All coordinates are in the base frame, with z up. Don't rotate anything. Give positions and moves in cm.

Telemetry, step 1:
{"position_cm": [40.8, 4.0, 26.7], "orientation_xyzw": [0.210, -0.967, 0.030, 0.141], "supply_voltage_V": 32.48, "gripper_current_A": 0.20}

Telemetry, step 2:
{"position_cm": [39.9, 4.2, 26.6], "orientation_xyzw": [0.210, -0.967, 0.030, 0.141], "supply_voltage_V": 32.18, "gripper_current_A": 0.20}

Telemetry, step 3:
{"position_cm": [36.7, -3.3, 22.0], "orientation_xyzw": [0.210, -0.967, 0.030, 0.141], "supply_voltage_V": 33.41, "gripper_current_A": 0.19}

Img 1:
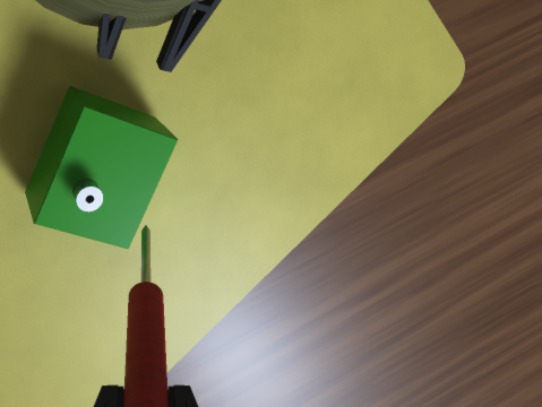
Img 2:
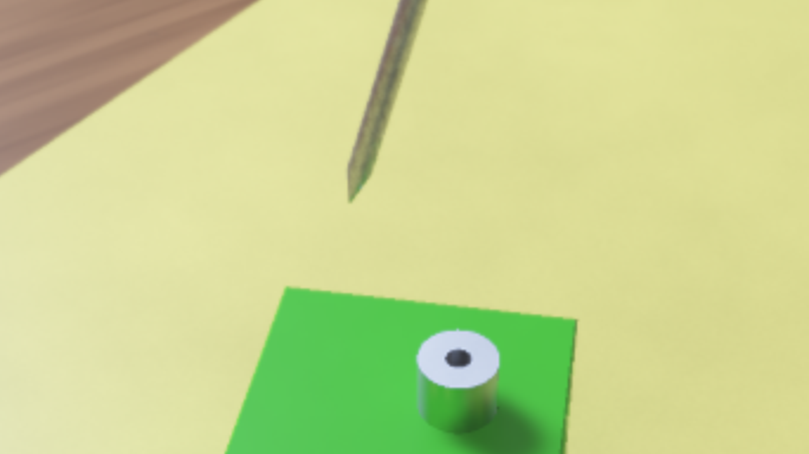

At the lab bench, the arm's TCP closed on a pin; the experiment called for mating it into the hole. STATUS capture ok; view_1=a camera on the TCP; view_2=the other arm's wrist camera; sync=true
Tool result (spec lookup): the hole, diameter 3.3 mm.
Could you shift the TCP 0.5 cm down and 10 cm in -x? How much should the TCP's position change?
[-10.0, 0.0, -0.5]
